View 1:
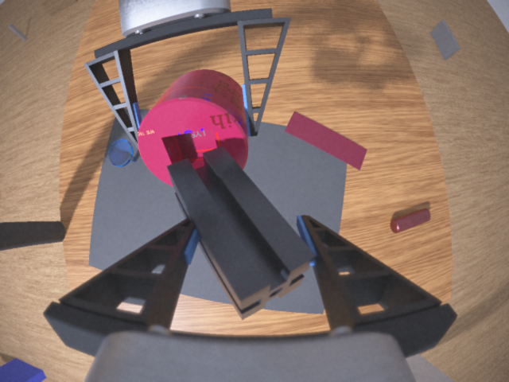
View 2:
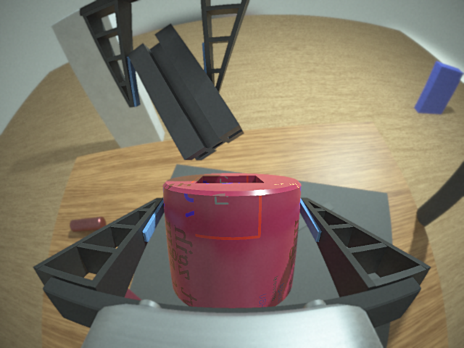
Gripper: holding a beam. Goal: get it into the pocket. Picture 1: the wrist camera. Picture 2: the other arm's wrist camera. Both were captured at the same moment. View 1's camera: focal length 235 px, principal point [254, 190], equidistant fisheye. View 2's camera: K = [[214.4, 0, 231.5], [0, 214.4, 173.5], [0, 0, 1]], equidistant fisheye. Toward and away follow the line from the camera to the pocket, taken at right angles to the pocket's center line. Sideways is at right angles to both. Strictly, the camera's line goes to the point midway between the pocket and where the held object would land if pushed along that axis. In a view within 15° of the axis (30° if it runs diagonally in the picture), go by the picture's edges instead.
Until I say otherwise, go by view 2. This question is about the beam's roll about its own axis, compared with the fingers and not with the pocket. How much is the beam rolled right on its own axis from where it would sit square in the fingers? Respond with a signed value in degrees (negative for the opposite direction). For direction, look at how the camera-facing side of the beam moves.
-1
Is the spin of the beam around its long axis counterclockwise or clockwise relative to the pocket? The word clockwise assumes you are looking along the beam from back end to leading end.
Clockwise
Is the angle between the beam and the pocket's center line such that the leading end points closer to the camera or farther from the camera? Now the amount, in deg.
8° closer
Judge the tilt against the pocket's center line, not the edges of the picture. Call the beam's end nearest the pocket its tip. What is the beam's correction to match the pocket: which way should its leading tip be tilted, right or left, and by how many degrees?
Left, 31 degrees
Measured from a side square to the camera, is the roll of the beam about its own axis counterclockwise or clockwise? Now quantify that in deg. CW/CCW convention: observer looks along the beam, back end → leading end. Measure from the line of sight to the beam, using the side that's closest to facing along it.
7° clockwise
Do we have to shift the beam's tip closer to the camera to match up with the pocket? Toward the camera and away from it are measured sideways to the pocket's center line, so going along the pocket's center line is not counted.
Yes
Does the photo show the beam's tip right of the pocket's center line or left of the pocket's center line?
Left
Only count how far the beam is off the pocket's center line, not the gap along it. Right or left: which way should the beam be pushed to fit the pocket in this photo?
It should be pushed to the right.
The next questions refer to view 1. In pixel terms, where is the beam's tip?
[199, 177]
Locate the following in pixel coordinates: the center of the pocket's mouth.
[193, 155]
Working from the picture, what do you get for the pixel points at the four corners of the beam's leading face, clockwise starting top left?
[166, 166], [222, 145], [225, 186], [178, 206]
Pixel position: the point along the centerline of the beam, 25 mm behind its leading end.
[219, 209]
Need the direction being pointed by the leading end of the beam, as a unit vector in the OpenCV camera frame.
[-0.53, -0.63, 0.57]
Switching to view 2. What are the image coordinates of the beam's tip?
[217, 145]
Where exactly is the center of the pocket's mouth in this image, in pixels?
[229, 178]
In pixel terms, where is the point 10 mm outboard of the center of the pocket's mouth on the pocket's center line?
[229, 159]
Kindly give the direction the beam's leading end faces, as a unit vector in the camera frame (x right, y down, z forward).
[0.52, 0.86, -0.02]
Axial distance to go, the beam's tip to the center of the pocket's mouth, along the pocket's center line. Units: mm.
17.2 mm
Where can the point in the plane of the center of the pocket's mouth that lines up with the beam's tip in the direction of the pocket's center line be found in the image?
[217, 178]
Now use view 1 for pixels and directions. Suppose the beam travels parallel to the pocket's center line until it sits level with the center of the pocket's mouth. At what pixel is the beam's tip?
[204, 158]
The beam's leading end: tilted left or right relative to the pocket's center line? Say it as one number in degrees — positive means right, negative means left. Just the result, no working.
-30
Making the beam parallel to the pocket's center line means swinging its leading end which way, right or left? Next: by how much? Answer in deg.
30° right
